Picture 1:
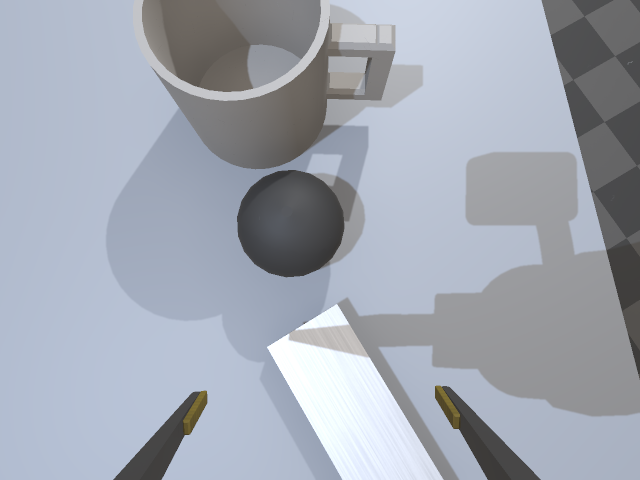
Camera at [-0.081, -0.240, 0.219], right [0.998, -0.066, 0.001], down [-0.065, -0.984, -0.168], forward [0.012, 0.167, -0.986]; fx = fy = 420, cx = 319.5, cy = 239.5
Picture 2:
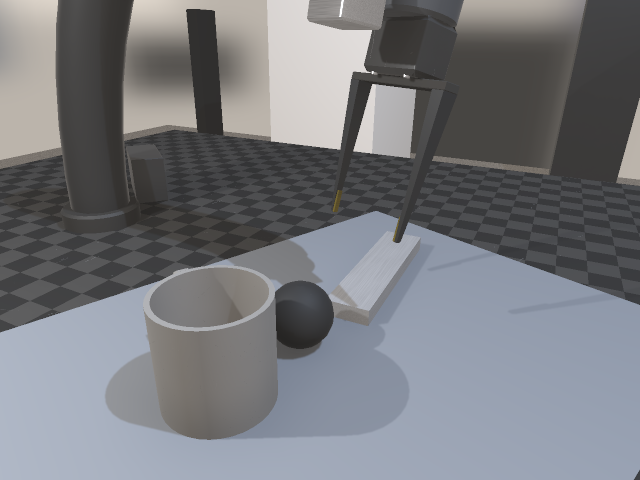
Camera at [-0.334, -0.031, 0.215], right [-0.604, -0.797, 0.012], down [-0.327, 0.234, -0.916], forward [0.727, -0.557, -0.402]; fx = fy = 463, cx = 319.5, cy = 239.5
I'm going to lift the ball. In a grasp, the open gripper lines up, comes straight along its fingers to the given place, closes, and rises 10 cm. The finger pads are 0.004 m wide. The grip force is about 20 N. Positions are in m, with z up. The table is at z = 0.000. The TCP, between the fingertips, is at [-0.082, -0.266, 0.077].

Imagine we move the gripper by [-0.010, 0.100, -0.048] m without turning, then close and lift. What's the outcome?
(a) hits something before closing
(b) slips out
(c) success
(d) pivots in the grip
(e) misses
e

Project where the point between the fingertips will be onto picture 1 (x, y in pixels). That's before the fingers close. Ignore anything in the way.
[286, 155]

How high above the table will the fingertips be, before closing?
0.030 m

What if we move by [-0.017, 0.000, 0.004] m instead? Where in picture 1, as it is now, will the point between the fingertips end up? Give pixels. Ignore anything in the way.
[265, 400]

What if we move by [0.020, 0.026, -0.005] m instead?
[372, 308]

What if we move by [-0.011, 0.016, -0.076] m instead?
[295, 332]
